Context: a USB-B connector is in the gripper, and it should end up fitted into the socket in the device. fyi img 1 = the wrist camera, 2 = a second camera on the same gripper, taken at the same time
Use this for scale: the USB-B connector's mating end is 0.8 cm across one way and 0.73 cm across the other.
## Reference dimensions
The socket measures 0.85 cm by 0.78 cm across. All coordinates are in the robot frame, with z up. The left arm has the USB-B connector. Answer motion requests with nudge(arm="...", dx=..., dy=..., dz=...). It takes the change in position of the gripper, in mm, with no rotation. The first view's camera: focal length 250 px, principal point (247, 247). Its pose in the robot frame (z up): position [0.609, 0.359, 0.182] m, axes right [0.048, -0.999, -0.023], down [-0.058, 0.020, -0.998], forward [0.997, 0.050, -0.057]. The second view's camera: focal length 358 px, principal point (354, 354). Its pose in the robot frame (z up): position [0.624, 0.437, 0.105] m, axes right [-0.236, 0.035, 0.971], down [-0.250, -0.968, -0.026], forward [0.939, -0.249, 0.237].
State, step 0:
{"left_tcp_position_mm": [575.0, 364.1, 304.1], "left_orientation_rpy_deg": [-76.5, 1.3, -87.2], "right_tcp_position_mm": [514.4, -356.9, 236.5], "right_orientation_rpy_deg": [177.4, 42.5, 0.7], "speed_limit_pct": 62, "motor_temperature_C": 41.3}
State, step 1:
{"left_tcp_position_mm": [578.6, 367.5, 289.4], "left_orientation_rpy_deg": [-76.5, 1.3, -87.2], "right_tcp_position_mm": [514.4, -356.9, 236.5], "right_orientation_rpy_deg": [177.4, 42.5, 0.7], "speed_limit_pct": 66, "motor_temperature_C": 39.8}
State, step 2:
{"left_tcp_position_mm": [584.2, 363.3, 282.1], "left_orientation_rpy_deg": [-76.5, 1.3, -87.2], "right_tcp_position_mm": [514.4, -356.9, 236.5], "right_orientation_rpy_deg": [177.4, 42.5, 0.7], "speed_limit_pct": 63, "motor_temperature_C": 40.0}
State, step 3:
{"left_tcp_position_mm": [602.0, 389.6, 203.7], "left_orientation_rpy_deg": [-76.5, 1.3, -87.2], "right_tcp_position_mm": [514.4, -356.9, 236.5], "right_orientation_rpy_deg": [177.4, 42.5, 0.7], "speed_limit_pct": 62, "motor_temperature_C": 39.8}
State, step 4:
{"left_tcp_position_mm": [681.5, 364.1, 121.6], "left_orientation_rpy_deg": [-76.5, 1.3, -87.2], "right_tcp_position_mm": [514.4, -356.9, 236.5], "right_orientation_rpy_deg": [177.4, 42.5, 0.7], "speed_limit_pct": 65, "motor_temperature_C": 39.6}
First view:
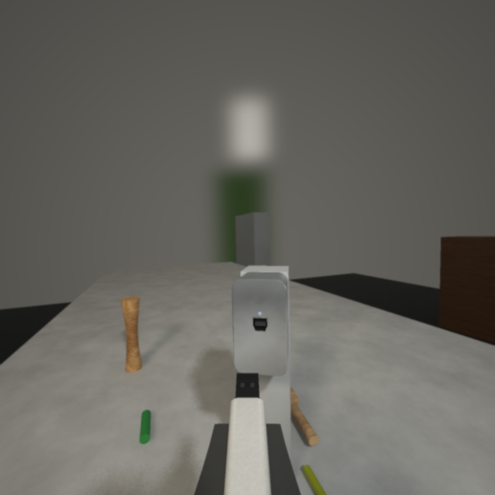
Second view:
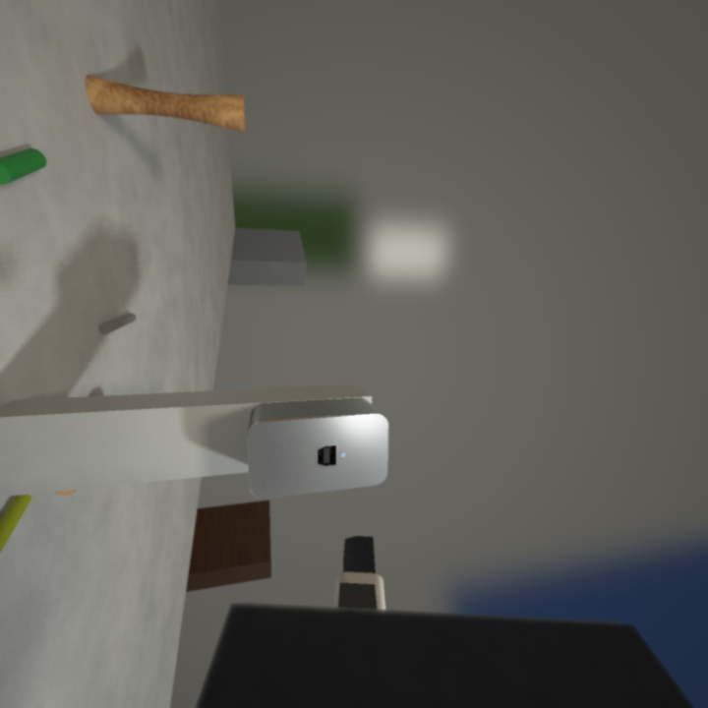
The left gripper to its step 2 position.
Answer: nudge(arm="left", dx=-97.3, dy=-0.8, dz=160.5)

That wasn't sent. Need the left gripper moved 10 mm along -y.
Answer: nudge(arm="left", dx=0.0, dy=-10.0, dz=0.0)

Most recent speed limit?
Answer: 65%

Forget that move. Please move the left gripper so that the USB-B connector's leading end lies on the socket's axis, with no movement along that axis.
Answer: nudge(arm="left", dx=0.3, dy=2.5, dz=1.0)
